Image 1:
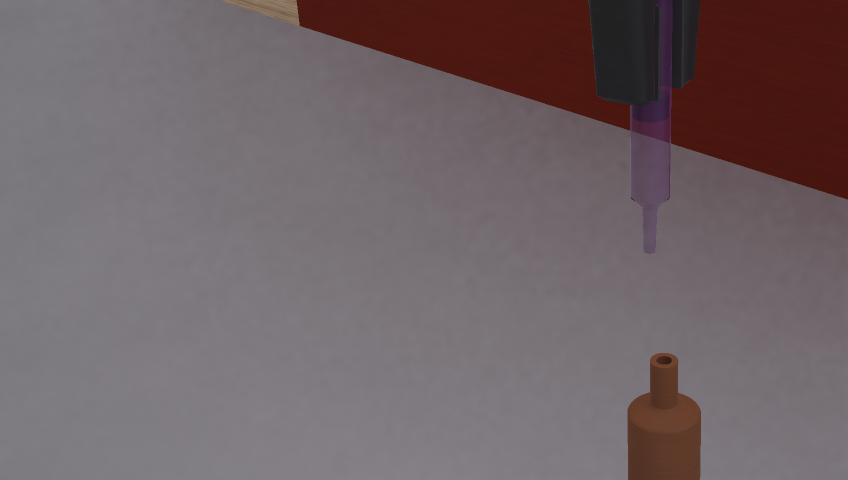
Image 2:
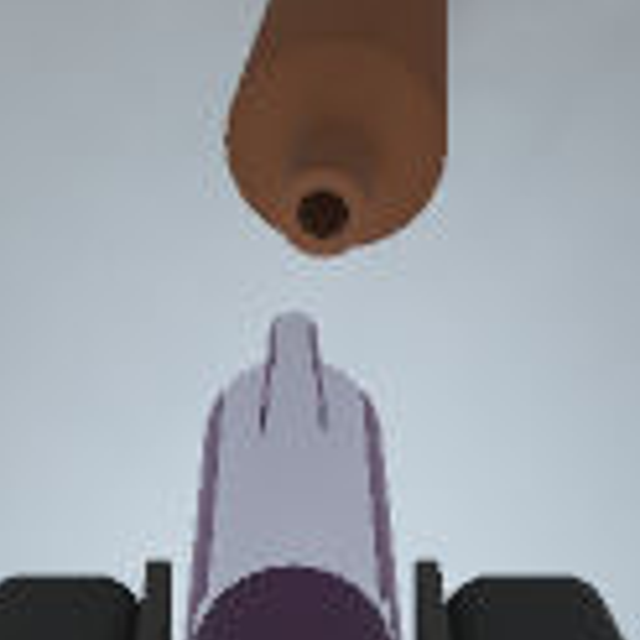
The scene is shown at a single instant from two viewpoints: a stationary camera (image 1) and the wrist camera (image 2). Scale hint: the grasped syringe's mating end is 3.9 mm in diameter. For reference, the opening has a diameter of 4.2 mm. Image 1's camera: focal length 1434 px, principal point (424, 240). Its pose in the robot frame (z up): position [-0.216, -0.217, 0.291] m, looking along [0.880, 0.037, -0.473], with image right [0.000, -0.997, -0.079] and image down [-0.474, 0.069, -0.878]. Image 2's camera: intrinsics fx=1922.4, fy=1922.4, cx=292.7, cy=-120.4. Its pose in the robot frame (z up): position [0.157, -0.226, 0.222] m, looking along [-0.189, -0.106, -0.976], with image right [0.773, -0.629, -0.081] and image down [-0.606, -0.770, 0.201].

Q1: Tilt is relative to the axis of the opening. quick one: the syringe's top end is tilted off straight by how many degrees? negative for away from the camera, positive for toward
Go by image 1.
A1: -5°
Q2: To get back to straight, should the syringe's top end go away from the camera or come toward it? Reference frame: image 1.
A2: Toward
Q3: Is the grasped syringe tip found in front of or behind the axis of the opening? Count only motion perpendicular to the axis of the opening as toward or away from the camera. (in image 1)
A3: behind
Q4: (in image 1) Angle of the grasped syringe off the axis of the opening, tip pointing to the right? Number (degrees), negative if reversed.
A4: -1
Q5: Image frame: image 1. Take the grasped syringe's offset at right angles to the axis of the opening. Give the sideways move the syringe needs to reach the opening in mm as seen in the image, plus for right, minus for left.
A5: +3.8 mm
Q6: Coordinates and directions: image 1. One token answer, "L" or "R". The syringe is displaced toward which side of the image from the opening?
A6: L
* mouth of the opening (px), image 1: (664, 360)
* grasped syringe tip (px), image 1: (649, 251)
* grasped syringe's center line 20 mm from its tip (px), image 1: (650, 180)
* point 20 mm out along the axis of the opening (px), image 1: (664, 297)
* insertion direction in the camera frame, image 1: [0.08, 0.88, 0.47]
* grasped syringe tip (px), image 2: (293, 334)
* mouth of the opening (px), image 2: (322, 214)
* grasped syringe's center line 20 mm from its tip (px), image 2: (293, 478)
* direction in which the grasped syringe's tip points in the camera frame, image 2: [0.00, -0.17, 0.99]
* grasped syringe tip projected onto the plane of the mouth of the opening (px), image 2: (325, 162)
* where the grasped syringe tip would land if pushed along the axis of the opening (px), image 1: (650, 355)
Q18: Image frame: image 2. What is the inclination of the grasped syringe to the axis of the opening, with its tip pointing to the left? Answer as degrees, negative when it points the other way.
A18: 4
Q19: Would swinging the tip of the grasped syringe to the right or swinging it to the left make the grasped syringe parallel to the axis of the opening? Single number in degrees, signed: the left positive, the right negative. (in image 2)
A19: -4
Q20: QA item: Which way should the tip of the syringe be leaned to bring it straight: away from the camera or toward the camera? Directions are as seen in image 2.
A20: The tip should be leaned 3° toward the camera.
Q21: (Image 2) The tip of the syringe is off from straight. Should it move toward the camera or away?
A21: toward
